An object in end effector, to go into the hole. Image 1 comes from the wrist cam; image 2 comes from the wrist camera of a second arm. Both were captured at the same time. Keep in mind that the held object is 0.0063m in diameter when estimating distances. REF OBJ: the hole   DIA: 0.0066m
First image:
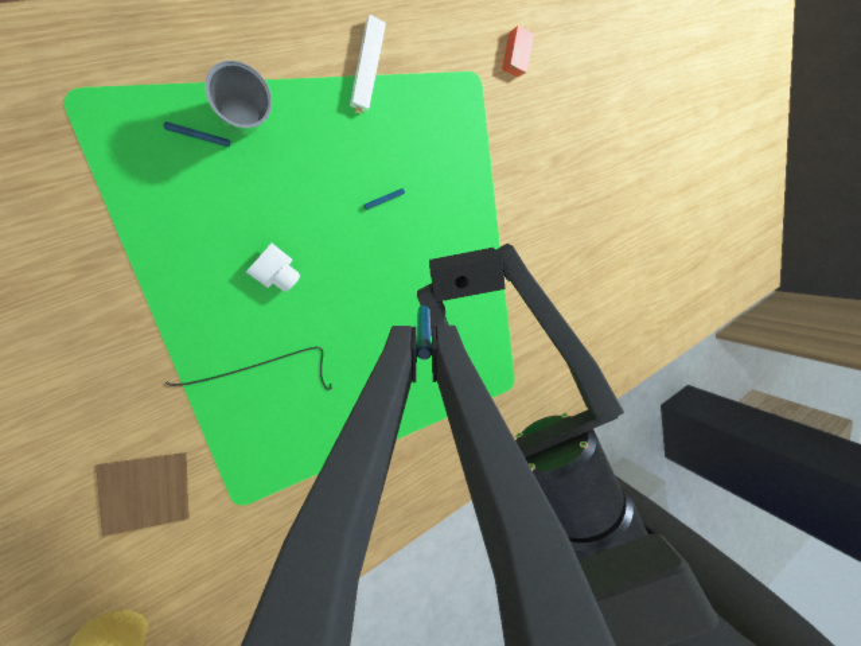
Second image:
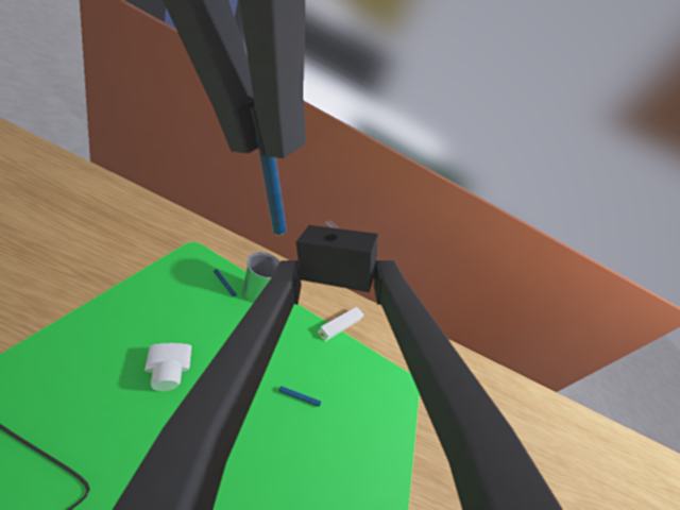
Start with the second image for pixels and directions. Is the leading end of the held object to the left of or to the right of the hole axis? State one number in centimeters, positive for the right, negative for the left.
-2.34
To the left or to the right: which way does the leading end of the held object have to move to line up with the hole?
Right
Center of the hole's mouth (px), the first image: (461, 282)
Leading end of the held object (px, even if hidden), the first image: (423, 310)
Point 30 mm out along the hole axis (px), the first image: (468, 303)
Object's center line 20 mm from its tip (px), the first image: (423, 326)
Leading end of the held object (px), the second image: (280, 232)
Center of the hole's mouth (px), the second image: (330, 236)
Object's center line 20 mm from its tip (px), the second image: (273, 192)
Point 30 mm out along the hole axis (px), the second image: (327, 175)
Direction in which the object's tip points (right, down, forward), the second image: [0.03, 0.82, 0.57]
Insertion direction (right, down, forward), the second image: [0.03, 0.82, 0.57]
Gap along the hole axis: 0.45 cm
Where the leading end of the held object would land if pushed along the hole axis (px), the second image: (281, 241)
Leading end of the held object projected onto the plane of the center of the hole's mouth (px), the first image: (423, 307)
